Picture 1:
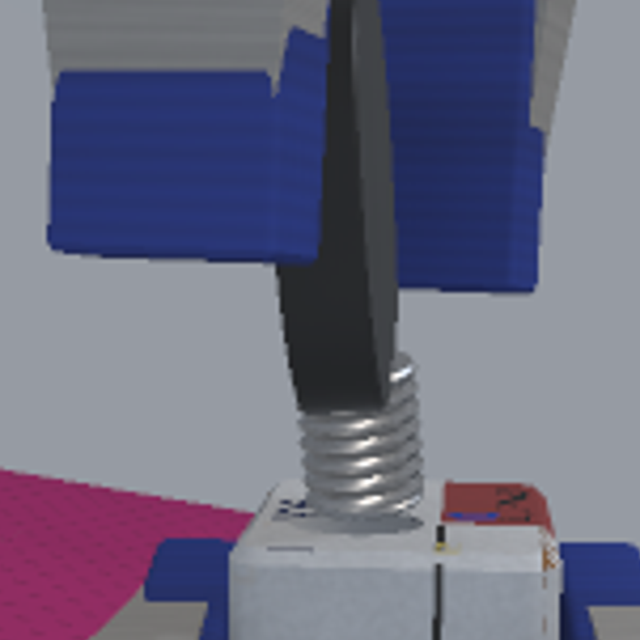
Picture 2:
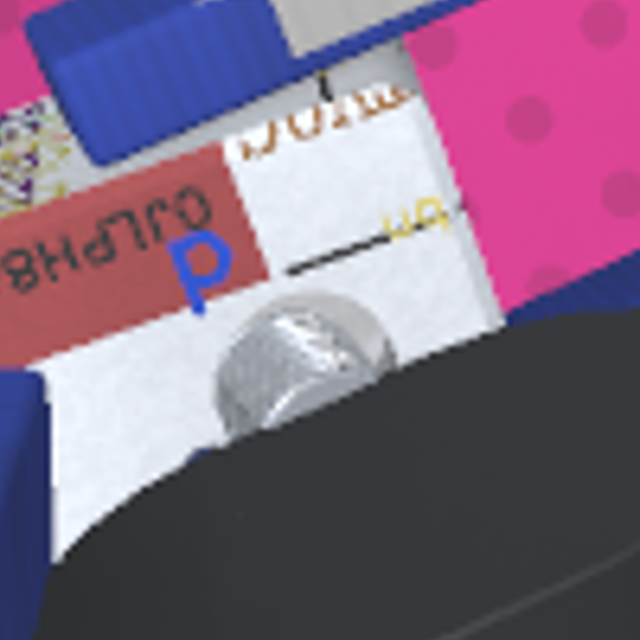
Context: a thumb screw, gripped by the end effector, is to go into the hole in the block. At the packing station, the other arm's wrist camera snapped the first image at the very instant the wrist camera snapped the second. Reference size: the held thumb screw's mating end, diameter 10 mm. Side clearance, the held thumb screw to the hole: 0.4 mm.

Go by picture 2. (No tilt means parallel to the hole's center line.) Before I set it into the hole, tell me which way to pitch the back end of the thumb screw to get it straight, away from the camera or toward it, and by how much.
Toward the camera by 2°
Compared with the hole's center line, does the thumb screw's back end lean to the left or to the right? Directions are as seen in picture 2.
right
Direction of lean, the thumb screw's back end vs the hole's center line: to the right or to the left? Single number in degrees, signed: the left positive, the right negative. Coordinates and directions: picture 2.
-12
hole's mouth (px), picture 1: (356,522)
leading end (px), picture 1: (365,499)
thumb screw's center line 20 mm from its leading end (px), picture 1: (346,258)
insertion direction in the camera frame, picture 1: [-0.02, 0.98, 0.18]
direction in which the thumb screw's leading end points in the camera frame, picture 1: [0.07, 0.93, 0.37]
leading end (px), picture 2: (286,381)
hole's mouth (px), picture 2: (311,371)
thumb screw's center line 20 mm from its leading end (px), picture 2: (379,504)
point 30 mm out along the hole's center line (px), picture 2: (344,570)
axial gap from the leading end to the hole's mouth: 1.6 mm
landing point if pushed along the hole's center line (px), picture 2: (285,372)
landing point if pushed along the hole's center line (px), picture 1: (365,518)
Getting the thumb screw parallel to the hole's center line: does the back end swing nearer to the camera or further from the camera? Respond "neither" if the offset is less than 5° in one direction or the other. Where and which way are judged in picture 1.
further
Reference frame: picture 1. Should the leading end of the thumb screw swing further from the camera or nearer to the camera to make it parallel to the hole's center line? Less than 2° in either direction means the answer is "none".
nearer
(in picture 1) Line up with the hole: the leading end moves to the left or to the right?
left
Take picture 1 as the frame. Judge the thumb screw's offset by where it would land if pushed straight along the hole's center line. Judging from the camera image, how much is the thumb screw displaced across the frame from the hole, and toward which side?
0.7 mm toward the right
